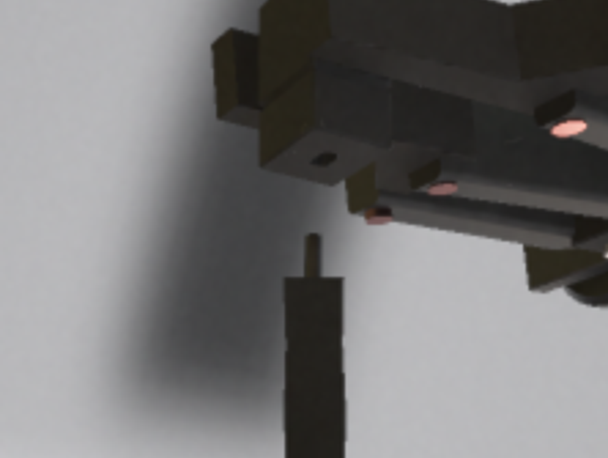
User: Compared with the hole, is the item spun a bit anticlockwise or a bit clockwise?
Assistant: anticlockwise
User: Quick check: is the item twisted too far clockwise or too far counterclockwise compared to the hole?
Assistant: counterclockwise
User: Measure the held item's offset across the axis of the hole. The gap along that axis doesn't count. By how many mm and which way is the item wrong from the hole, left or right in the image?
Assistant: 1.5 mm left
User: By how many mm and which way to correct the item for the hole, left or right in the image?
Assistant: 1.5 mm right
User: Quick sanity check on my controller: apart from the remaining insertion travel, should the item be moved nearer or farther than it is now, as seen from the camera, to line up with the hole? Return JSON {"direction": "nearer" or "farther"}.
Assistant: {"direction": "nearer"}
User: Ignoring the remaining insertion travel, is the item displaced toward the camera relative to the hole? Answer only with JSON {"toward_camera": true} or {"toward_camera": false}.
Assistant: {"toward_camera": false}
